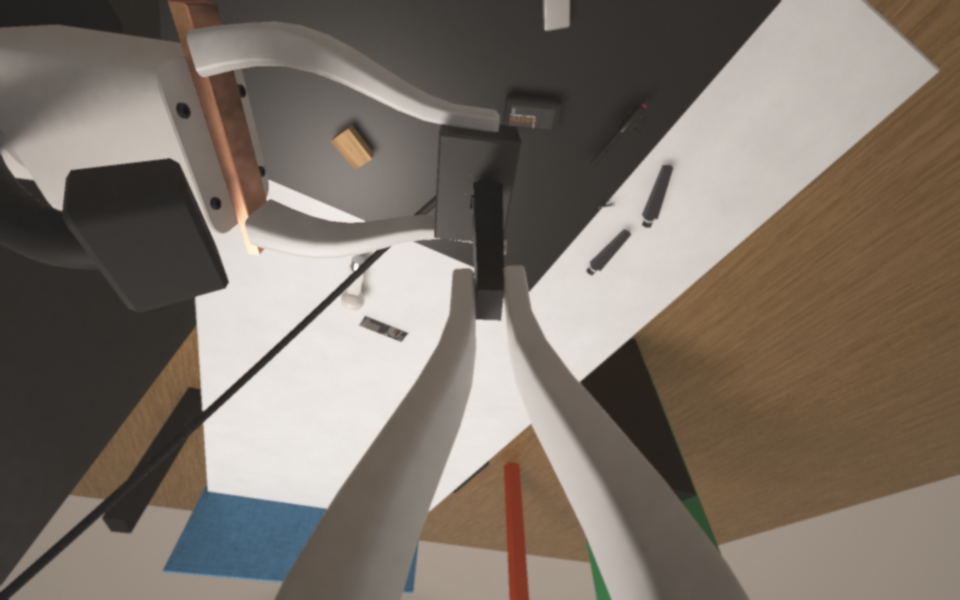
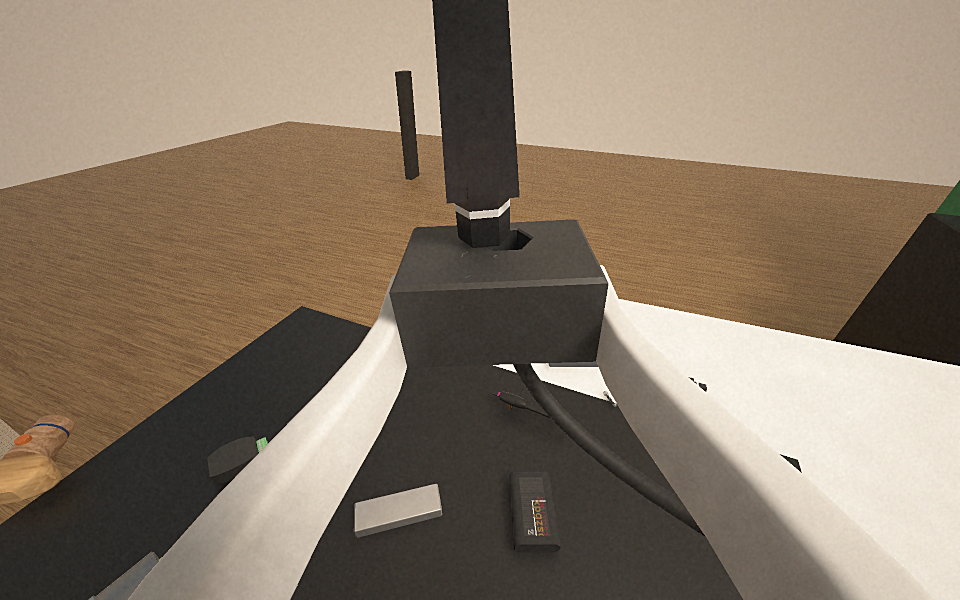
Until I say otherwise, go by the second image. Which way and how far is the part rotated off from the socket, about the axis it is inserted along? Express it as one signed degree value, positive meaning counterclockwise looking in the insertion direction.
+4°
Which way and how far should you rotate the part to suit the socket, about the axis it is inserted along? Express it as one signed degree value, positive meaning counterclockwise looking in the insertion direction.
-4°
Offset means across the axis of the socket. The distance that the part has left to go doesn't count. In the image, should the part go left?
No
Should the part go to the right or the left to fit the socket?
It should go to the right.
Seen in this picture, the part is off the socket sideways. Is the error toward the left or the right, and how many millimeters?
Toward the left, 5 mm
